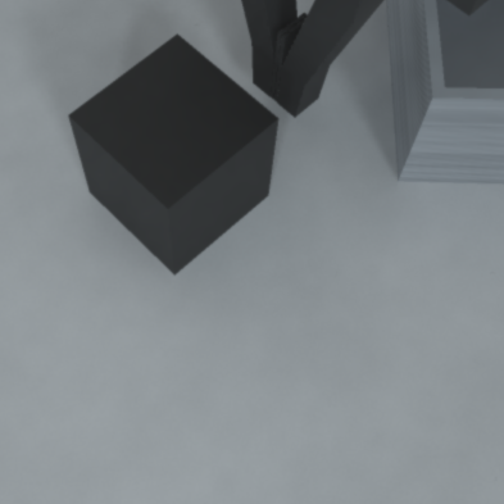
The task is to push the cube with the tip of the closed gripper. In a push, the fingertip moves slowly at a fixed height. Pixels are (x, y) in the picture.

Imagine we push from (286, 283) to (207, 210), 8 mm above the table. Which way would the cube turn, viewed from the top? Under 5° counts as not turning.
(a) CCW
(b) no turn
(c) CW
b
